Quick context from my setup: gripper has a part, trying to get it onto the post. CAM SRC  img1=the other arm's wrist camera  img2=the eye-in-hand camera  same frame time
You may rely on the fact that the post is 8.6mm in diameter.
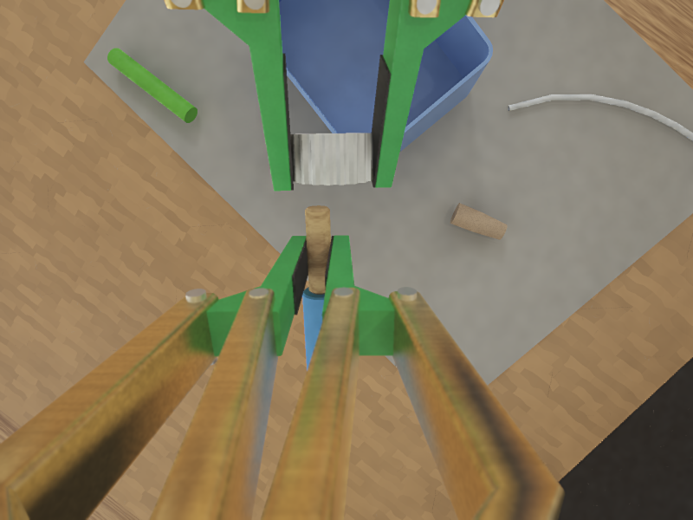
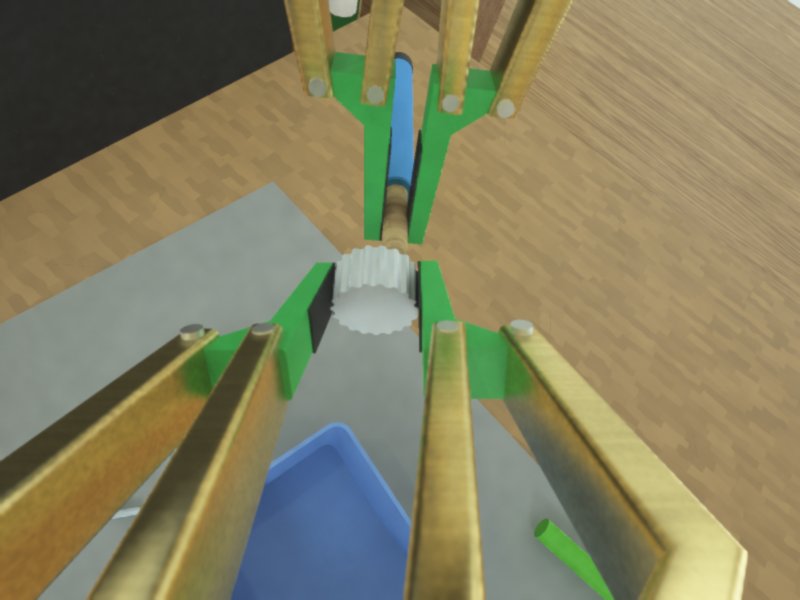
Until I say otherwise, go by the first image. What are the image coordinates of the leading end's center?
(333, 179)

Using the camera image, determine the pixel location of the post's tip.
(317, 207)

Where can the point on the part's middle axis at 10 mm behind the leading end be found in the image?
(332, 148)

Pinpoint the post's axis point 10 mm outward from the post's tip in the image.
(316, 177)

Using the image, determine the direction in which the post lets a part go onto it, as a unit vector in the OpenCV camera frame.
[0.01, 0.94, 0.33]

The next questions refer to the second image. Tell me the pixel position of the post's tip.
(394, 253)

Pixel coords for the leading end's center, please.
(376, 274)

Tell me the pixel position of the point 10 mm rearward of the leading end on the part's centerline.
(375, 298)

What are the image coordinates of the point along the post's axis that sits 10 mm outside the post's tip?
(394, 276)

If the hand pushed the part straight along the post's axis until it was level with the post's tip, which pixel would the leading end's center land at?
(377, 253)

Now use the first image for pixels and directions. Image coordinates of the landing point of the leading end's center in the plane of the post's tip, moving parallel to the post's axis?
(333, 206)
